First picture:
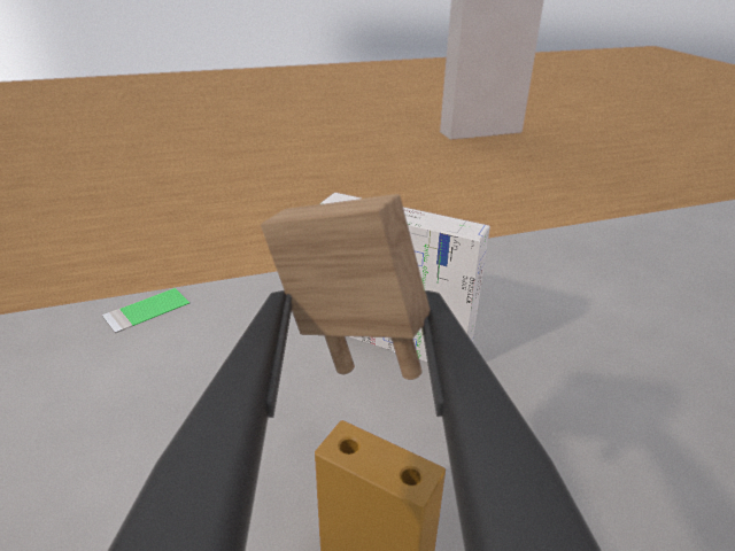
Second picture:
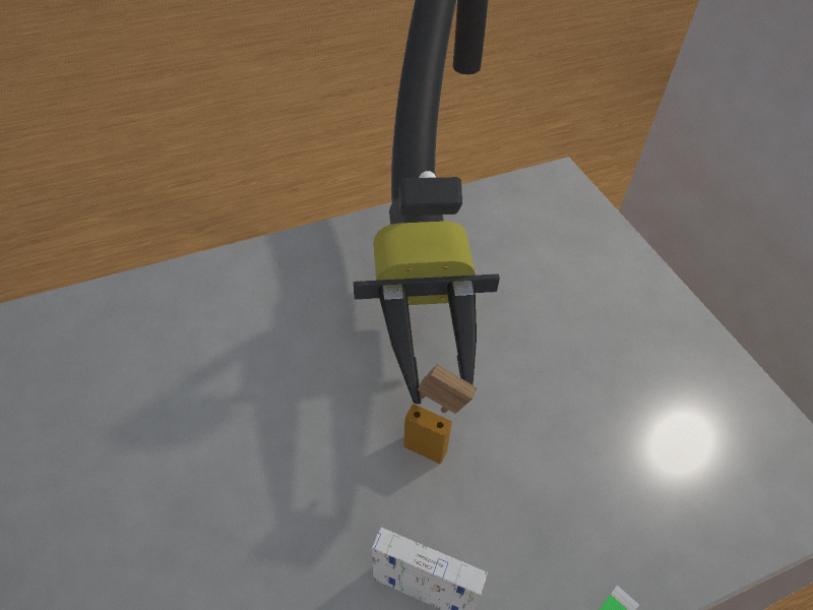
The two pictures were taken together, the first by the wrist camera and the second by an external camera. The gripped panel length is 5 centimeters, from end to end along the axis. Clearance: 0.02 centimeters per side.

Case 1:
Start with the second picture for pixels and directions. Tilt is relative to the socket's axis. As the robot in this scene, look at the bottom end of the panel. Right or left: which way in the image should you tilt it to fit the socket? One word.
right

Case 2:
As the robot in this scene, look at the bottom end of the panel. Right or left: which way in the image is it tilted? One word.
left

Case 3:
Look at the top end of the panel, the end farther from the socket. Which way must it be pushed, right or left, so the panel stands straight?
Left

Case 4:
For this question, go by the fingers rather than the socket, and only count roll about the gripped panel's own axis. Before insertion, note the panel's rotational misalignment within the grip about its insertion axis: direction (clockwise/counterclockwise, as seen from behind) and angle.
Clockwise, 30.5°

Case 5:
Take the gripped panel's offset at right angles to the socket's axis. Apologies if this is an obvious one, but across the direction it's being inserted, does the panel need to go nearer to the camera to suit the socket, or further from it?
further

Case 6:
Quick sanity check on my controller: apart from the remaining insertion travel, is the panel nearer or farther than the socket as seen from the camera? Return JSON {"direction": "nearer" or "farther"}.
{"direction": "nearer"}

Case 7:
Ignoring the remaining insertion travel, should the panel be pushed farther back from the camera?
Yes.

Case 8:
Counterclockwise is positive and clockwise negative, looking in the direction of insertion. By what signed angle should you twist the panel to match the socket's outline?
-2.6°

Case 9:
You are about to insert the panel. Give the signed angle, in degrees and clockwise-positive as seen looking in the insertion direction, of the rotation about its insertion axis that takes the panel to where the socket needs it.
+2.6°

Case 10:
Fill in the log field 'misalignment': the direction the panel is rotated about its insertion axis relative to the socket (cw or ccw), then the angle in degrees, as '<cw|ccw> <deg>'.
ccw 2.6

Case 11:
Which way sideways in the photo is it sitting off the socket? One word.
right

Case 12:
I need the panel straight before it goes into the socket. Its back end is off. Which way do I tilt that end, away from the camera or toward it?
Away from the camera.
